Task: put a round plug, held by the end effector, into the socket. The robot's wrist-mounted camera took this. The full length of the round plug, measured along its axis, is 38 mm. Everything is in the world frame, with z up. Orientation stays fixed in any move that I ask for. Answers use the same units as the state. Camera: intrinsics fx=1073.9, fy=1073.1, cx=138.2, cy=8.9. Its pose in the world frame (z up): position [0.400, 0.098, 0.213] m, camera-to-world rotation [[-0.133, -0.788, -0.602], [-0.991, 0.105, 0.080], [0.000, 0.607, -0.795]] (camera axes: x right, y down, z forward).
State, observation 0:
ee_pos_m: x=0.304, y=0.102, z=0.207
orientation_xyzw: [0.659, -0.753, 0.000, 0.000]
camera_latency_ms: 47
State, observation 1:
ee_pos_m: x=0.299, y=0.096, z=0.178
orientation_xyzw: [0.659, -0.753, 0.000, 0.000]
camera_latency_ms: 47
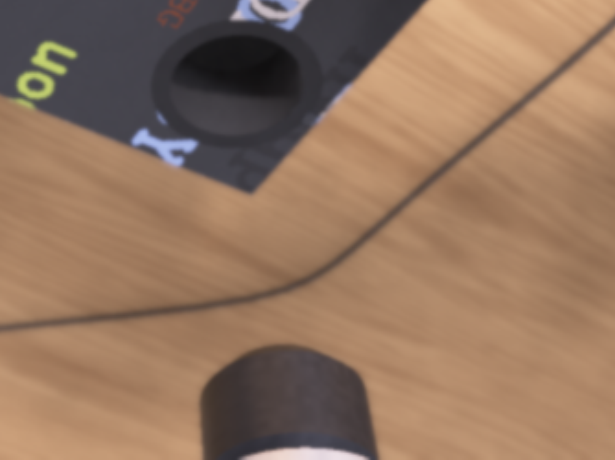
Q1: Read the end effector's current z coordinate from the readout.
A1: 0.178

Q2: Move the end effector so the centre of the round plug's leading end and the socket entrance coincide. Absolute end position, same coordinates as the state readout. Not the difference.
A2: x=0.302, y=0.097, z=0.135

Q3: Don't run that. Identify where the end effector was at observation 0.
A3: x=0.304, y=0.102, z=0.207

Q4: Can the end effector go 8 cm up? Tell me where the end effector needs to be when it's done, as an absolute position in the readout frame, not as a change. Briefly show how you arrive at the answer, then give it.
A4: Now at x=0.299, y=0.096, z=0.178
Move by x=0.000, y=0.000, z=0.080
x: 0.299 + 0.000 = 0.299
y: 0.096 + 0.000 = 0.096
z: 0.178 + 0.080 = 0.258
Answer: x=0.299, y=0.096, z=0.258
